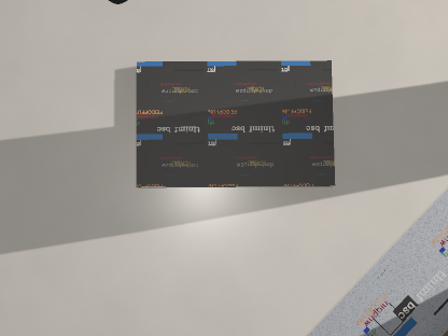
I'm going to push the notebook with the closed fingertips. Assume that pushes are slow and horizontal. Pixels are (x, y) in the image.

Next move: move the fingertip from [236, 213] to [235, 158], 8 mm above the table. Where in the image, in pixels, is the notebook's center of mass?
[234, 124]

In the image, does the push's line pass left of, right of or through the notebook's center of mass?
Through it

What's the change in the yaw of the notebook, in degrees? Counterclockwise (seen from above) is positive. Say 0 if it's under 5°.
0
